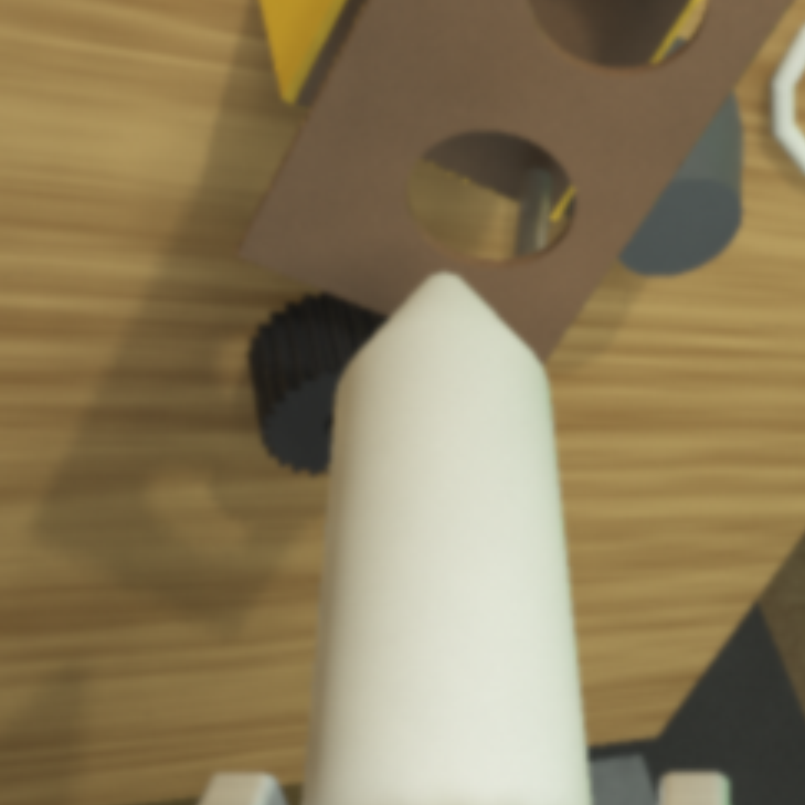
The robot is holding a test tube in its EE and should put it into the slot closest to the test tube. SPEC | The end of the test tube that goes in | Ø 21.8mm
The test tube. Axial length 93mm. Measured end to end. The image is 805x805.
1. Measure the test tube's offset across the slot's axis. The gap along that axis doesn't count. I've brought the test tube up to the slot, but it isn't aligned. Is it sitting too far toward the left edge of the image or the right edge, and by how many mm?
The left edge, 3.9 mm
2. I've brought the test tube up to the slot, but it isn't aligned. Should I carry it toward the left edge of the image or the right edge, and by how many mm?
The right edge, 3.9 mm
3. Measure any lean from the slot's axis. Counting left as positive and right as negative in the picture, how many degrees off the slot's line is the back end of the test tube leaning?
-6.3°
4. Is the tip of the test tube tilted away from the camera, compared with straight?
Yes
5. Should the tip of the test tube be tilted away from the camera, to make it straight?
No
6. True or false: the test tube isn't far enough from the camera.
True
